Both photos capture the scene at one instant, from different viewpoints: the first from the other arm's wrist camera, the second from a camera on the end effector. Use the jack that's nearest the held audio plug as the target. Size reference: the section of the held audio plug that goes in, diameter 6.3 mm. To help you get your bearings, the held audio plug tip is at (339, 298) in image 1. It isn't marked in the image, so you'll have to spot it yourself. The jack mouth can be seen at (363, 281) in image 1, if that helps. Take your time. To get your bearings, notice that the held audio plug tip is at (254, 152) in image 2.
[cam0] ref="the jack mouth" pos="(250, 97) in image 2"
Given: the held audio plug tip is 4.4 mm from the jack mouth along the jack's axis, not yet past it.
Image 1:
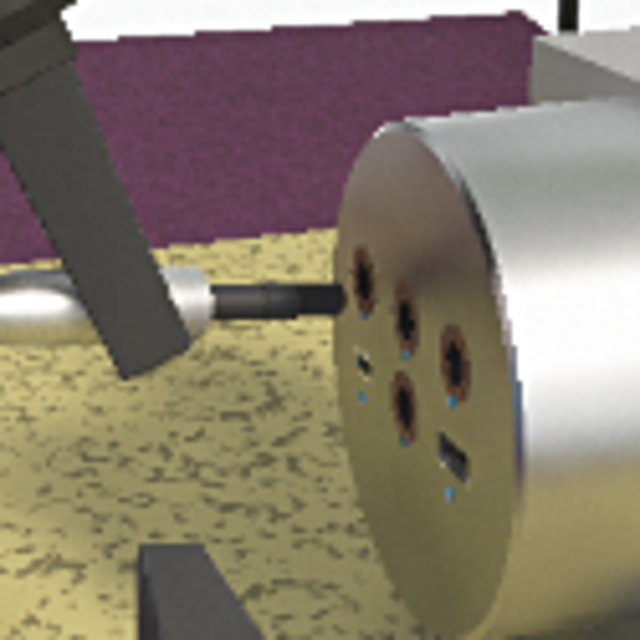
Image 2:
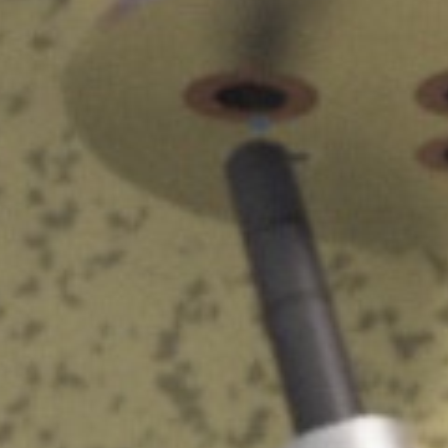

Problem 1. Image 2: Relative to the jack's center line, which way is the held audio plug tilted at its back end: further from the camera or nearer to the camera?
nearer

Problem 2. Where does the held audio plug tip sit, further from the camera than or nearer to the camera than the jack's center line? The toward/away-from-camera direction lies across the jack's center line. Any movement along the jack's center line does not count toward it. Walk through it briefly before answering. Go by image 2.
Image 2: tip at (254, 152), jack at (250, 97)
Image 1: tip at (339, 298), jack at (363, 281)
Let g be the gap along the axis, d the offset away from image 2's camera, and s the offset to the right in image 2
s ≈ 0.5 mm
In image 2 it looks 5.1 mm out along the axis: 0.92 g + 0.4 d = 5.1
In image 1 it looks 2.6 mm across the axis (down is positive): 0.88 d + 0.47 s = 2.6
Solving: g = 4.4 mm, d = 2.7 mm
=> further

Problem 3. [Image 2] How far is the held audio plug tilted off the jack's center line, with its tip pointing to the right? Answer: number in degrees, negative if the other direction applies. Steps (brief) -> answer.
Tip at (254, 152)
20 mm back along its center line: (307, 343)
If it were straight, that would be at (248, 364)
The difference has a component of 56.9 px to the right
At about 11.43 px/mm, that's 56.9 / 11.43 = 5.0 mm
Its back end leans asin(5.0 / 20) = 14° that way, so its tip points to the left
=> -14
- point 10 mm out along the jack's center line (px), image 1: (308, 287)
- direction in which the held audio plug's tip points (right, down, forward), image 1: [0.90, -0.07, 0.43]
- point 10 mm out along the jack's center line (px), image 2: (247, 200)
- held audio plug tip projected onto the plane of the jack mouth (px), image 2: (255, 109)
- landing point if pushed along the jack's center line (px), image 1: (363, 295)
